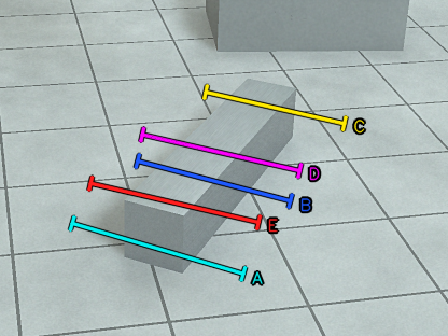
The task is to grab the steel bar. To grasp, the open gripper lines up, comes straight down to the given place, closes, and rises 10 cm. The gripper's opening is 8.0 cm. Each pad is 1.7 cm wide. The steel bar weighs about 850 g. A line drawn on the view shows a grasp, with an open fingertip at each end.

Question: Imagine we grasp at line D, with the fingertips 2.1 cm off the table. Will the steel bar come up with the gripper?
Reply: Yes
